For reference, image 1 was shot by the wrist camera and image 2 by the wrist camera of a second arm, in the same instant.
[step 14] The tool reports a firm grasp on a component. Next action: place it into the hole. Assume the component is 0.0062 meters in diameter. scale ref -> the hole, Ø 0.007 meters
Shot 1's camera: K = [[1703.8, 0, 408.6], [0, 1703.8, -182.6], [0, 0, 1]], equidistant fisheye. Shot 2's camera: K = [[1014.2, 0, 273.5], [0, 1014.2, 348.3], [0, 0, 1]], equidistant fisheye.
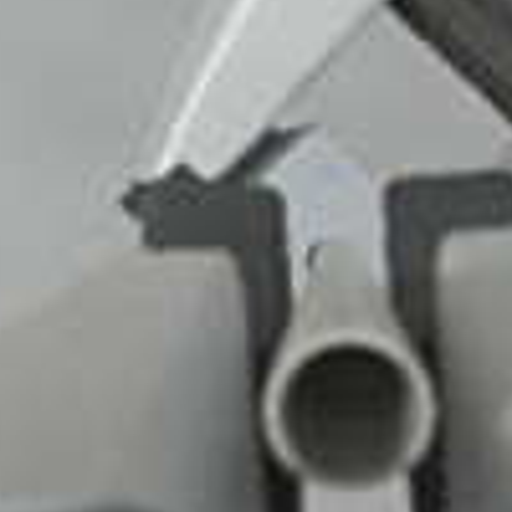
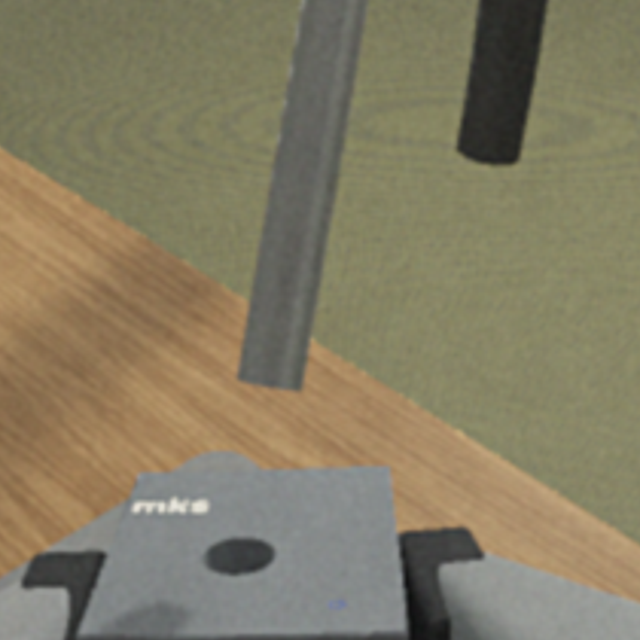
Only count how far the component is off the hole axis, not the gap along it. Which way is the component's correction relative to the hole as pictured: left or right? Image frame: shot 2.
Left

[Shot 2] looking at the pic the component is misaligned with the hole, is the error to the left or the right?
to the right

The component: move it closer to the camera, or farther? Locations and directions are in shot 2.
Closer

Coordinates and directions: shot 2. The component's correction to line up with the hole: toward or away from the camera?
Toward

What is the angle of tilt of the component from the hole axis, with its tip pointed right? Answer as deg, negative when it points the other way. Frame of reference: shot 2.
-14

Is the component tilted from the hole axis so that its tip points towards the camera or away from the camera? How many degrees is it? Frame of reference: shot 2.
16 deg towards

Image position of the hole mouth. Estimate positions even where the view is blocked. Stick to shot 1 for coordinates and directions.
(329, 263)

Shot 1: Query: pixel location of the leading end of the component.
(338, 259)

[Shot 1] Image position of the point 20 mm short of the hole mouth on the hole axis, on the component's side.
(384, 262)

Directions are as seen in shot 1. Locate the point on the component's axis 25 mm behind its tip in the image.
(338, 267)

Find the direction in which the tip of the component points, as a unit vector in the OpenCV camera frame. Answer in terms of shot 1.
[-0.04, 0.22, 0.97]

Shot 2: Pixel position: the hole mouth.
(239, 555)

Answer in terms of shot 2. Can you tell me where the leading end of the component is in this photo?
(269, 384)

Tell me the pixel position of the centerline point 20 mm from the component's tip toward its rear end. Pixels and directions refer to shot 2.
(306, 169)

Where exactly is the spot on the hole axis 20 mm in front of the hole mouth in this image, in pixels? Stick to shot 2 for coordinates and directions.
(222, 359)

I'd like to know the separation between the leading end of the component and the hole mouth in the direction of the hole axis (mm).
16.2

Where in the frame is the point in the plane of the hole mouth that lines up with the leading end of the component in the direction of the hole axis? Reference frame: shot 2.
(279, 537)

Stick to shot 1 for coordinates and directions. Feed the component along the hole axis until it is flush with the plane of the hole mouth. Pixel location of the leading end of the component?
(296, 260)
